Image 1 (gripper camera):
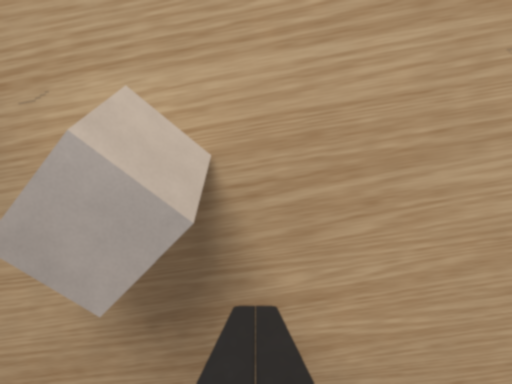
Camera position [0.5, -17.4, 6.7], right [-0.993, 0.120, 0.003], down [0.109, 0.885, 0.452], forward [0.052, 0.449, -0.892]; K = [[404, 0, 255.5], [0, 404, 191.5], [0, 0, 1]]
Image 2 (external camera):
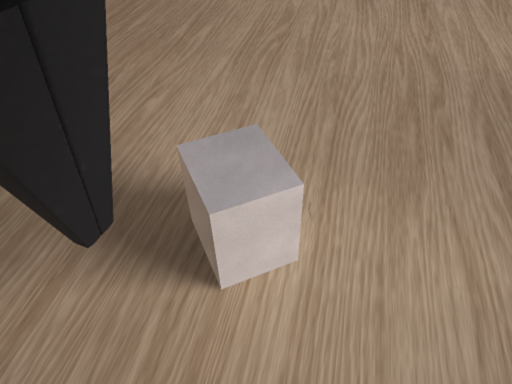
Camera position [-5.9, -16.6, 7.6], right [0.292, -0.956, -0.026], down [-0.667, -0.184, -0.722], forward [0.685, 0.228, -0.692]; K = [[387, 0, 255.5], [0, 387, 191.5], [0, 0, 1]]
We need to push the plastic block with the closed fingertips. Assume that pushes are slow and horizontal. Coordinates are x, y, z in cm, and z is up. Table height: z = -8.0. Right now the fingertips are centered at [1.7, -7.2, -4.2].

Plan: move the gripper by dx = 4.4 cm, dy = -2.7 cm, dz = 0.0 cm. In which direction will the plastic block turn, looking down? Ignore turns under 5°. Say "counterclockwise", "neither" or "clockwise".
clockwise
